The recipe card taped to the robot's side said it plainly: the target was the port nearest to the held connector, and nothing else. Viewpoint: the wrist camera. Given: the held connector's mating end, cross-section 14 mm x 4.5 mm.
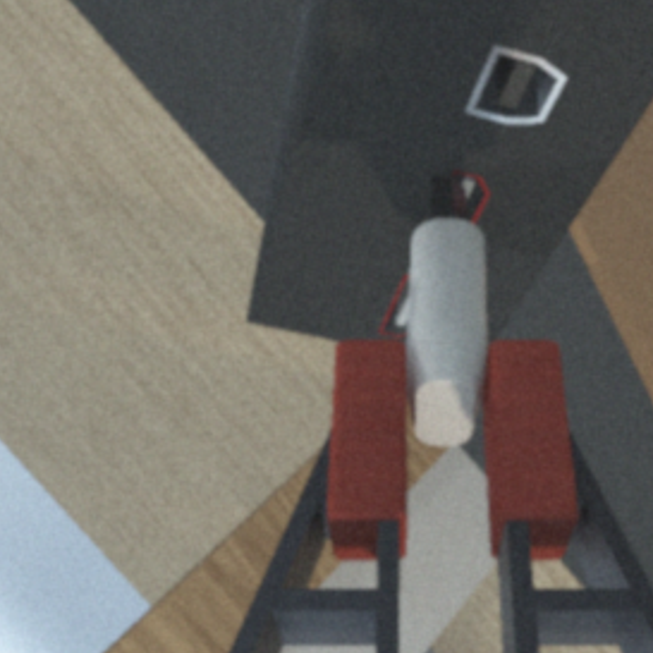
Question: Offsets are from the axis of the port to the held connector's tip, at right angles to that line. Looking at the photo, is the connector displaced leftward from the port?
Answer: Yes

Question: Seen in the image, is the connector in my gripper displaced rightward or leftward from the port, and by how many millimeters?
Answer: Leftward, 1.1 mm

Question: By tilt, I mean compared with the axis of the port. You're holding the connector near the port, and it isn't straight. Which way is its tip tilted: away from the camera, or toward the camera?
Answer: away

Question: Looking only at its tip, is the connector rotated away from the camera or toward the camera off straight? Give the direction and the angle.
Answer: Away from the camera, 7°

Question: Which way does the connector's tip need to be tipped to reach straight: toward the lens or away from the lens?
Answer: Toward the lens, by 7°.

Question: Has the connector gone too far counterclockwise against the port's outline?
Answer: Yes

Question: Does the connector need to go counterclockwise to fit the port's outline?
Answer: No
